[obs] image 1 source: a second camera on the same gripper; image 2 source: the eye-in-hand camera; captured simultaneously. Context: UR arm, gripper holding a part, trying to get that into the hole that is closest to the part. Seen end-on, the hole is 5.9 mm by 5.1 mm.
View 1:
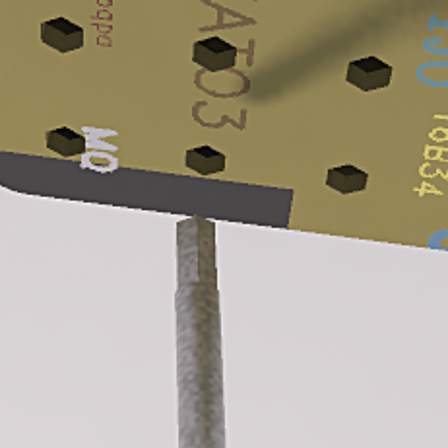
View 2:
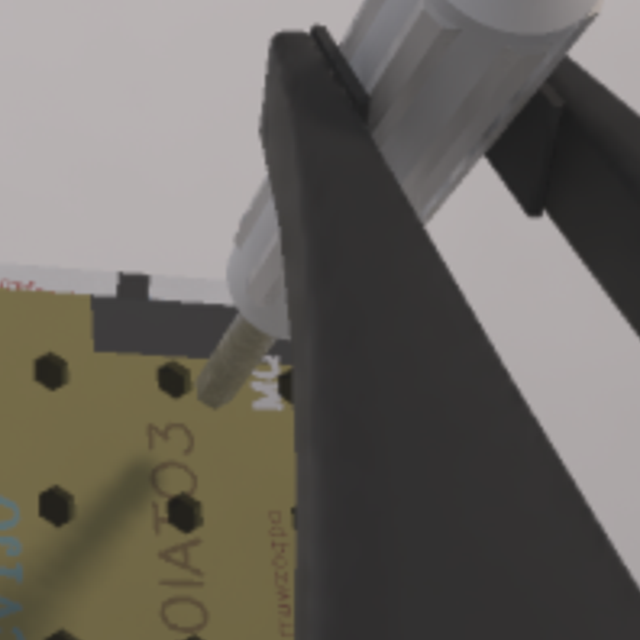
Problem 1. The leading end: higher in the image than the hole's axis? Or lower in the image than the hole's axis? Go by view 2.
Lower
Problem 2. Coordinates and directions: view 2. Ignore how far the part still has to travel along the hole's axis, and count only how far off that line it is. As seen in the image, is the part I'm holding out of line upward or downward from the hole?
downward
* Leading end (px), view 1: (194, 227)
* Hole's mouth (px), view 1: (205, 160)
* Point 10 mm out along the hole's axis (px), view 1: (194, 222)
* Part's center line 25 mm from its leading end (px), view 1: (200, 404)
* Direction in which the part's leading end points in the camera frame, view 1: [0.00, -0.89, 0.46]
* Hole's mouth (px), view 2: (174, 379)
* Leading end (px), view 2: (213, 391)
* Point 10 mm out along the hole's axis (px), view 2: (198, 358)
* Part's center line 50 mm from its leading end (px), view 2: (302, 260)
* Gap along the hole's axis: 16 mm
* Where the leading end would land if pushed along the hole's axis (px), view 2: (174, 421)
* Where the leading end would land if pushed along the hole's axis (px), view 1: (212, 128)
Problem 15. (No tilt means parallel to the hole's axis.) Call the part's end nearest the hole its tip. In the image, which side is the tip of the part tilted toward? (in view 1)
Left
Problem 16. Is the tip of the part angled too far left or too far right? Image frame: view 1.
Too far left
